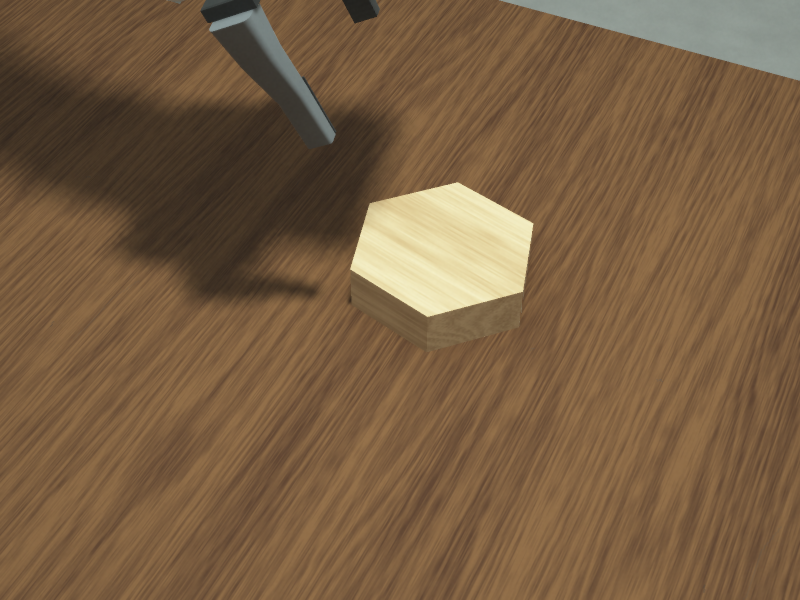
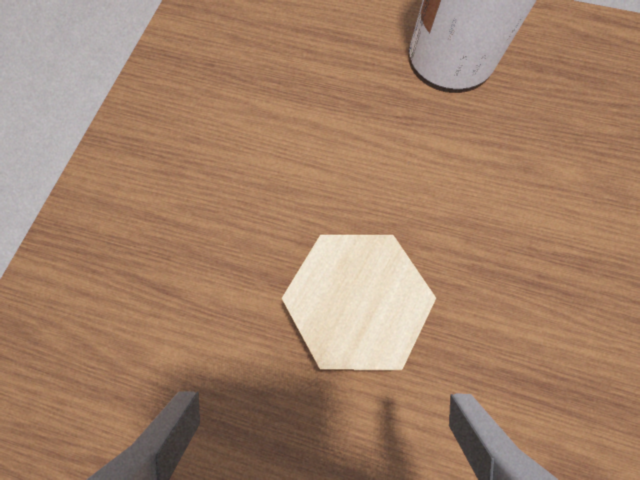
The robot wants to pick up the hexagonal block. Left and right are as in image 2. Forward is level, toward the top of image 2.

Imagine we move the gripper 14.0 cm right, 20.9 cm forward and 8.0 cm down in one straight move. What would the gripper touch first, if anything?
The can

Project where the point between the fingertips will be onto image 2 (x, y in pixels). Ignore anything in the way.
(517, 71)

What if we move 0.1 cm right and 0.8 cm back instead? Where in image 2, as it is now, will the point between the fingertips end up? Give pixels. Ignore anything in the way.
(326, 436)

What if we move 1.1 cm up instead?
(323, 415)

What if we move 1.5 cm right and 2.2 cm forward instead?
(368, 335)

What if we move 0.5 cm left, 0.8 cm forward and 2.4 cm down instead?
(311, 375)
